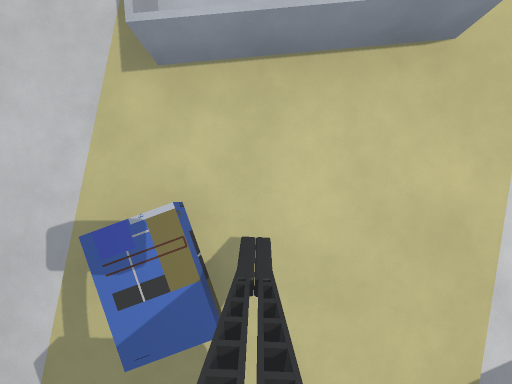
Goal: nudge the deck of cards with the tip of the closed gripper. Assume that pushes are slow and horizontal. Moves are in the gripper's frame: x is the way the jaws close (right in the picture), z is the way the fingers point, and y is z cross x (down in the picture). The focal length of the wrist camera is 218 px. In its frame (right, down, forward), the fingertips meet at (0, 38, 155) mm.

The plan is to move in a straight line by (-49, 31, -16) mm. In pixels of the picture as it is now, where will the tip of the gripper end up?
(183, 292)

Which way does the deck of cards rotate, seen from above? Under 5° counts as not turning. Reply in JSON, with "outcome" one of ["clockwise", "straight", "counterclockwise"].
{"outcome": "clockwise"}
